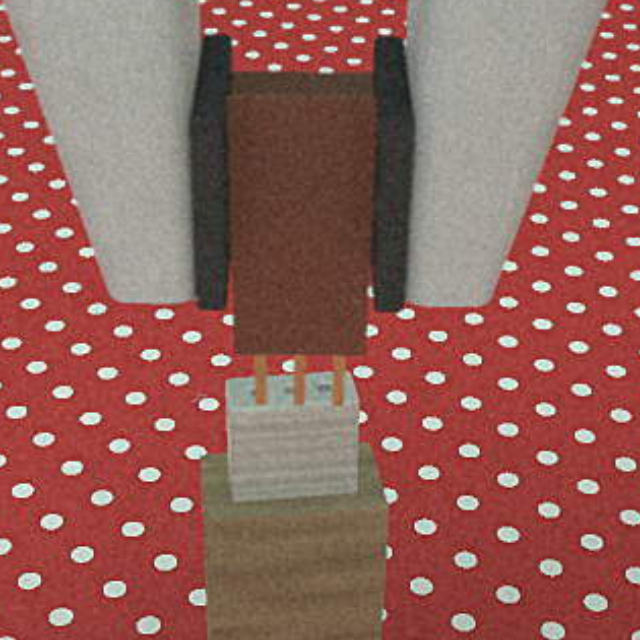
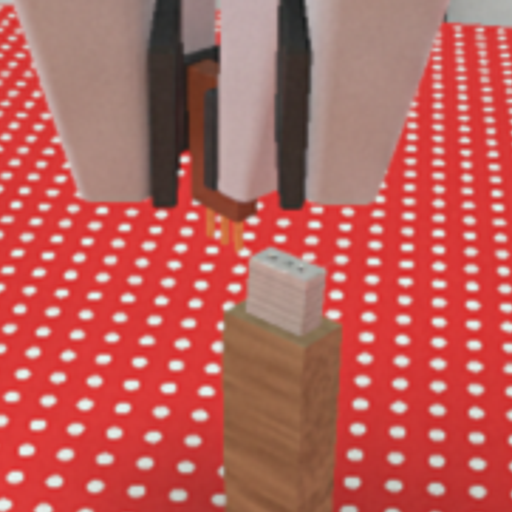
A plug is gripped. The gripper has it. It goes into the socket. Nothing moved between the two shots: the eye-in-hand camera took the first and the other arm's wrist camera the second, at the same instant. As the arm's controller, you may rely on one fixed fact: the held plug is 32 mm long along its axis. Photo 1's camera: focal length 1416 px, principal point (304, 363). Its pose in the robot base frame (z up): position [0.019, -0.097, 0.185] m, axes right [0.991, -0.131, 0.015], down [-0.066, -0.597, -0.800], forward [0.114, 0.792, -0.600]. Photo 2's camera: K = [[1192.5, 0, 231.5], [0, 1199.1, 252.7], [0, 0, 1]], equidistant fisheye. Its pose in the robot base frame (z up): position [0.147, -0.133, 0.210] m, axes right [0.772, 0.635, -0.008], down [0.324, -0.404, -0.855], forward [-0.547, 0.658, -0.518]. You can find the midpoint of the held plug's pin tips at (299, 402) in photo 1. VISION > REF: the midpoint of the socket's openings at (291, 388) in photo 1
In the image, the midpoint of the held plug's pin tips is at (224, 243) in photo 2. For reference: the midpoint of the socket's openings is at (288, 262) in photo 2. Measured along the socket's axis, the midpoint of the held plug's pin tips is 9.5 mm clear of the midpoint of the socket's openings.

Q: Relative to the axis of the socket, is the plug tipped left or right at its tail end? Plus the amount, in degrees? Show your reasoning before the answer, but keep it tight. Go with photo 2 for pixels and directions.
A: Tip at (224, 243)
10 mm back along its center line: (223, 191)
If it were straight, that would be at (228, 189)
The difference has a component of 4.1 px left
At about 5.93 px/mm, that's 4.1 / 5.93 = 0.7 mm
Its tail end leans asin(0.7 / 10) = 4° that way, so its tip points right
So: Left, 4 degrees
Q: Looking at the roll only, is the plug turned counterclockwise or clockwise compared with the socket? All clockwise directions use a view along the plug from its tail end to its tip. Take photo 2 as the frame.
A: Clockwise
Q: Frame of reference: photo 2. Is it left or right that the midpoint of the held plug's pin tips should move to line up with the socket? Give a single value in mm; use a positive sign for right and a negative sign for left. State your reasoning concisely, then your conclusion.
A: Tip at (224, 243), socket at (288, 262)
Gap along the axis ≈ 9.5 mm
Pushed straight in, it lands at (221, 291)
Its miss has a component of 64.1 px left
Scale that way ≈ 5.52 px/mm
Offset = 64.1 / 5.52 = 11.6 mm
So: 11.6
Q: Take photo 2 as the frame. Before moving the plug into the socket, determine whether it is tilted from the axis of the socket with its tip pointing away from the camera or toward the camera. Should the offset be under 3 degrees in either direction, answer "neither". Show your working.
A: Tip at (224, 243)
10 mm back along its center line: (223, 191)
If it were straight, that would be at (228, 189)
The difference has a component of 2.0 px toward the camera
At about 2.38 px/mm, that's 2.0 / 2.38 = 0.8 mm
Its tail end leans asin(0.8 / 10) = 5° that way, so its tip points away from the camera
So: Away
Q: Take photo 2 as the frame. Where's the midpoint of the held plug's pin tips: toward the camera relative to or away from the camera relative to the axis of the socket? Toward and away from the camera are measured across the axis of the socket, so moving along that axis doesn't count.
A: Toward
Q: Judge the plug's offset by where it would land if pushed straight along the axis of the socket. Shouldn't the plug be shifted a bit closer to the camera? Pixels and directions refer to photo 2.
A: No
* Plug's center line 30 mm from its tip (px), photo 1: (302, 102)
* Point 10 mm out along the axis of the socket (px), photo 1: (291, 305)
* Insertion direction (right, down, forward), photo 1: [0.00, 0.86, 0.51]
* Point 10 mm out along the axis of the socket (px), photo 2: (292, 213)
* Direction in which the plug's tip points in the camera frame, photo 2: [0.01, 0.86, 0.52]
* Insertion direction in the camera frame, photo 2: [-0.06, 0.89, 0.44]
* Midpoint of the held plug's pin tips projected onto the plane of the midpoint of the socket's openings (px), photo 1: (299, 487)
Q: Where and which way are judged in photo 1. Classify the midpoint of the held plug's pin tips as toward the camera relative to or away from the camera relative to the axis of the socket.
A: Toward
